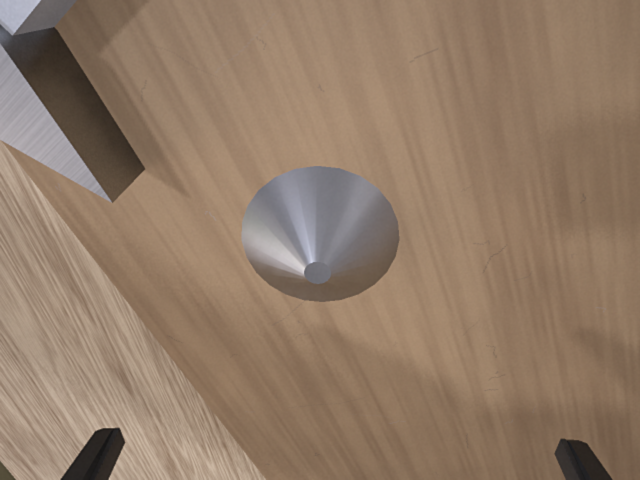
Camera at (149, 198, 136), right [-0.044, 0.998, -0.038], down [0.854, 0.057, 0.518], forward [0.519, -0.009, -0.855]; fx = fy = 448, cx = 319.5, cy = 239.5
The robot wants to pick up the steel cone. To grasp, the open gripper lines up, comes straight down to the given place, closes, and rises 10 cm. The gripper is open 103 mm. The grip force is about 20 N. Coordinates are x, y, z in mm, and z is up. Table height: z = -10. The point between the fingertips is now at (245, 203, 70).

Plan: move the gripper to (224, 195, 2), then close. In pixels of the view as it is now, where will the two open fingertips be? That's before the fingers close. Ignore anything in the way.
(169, 222) and (469, 224)

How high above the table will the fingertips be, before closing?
12 mm

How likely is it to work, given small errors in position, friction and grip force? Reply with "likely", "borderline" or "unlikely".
unlikely
